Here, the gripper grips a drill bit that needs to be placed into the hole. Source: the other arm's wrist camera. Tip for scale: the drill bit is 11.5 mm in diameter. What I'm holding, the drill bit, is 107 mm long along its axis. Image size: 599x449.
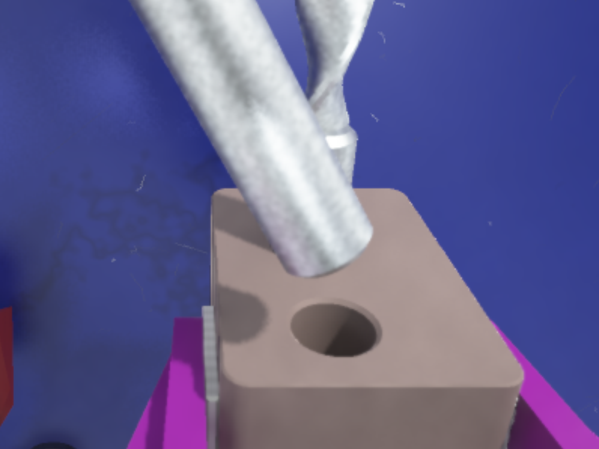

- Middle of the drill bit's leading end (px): [331, 253]
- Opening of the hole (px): [333, 325]
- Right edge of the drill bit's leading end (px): [367, 241]
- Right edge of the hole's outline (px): [377, 332]
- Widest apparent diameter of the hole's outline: 87 px
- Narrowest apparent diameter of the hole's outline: 52 px
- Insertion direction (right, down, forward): [0.00, 0.89, 0.45]
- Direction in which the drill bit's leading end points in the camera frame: [0.50, 0.82, 0.28]
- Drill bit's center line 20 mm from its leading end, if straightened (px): [349, 92]
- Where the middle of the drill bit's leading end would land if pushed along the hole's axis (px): [319, 353]
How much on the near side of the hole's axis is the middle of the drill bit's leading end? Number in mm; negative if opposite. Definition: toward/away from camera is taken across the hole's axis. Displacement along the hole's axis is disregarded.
+6
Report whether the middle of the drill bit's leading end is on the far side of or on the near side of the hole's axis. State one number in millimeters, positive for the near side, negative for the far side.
+6
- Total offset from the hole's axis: 7 mm
